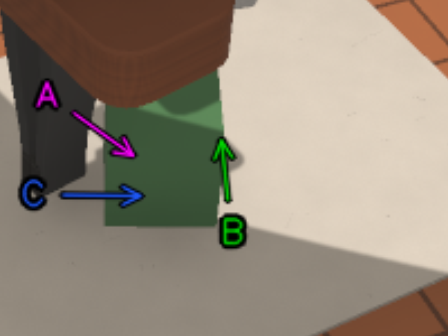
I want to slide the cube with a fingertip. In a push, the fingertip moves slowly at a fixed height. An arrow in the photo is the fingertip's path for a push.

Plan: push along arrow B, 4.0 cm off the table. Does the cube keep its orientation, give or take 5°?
No
